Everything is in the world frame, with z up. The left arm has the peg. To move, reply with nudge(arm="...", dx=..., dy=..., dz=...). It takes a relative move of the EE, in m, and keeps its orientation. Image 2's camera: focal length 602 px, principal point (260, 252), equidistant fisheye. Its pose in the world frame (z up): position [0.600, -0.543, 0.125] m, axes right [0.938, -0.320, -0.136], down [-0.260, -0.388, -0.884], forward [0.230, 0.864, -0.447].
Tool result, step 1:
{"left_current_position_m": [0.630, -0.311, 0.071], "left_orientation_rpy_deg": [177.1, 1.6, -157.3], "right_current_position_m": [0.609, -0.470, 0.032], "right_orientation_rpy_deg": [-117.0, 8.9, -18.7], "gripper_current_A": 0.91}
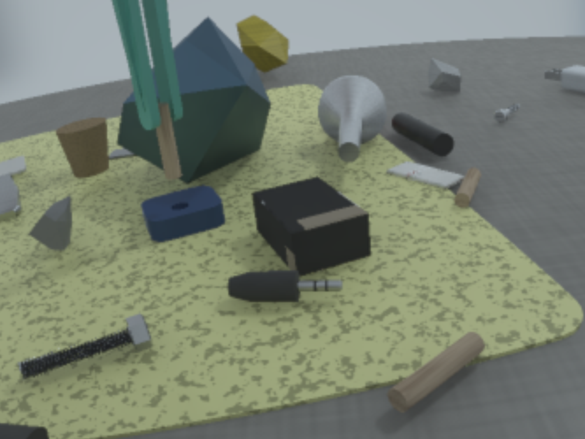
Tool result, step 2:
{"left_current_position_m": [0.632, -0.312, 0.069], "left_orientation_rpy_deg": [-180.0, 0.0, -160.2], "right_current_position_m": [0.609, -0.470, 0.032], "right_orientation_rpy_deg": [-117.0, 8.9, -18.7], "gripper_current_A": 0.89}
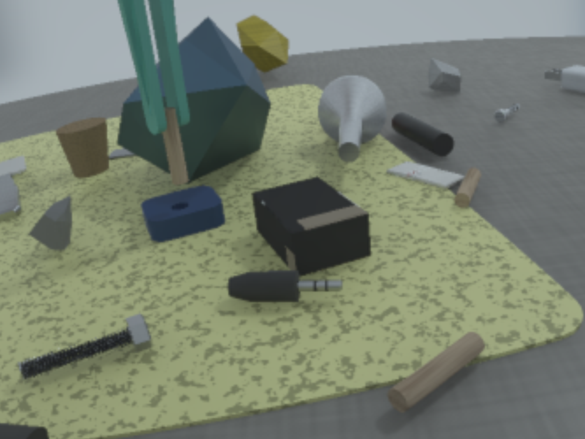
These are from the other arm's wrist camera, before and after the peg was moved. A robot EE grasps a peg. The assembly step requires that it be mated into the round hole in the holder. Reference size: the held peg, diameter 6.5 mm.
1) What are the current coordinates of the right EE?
[0.609, -0.470, 0.032]
